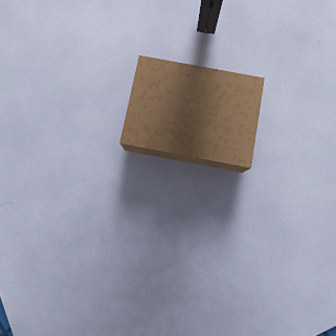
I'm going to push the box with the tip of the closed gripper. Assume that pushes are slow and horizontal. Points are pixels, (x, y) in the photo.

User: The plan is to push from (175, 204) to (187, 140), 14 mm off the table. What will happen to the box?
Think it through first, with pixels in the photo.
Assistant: In the photo, it goes mostly up.
The center of mass is at (192, 115).
The push's line passes through the center of mass.
Pushing up, through the center of mass, slides it with almost no turn.
Answer: It slides along with almost no turn.
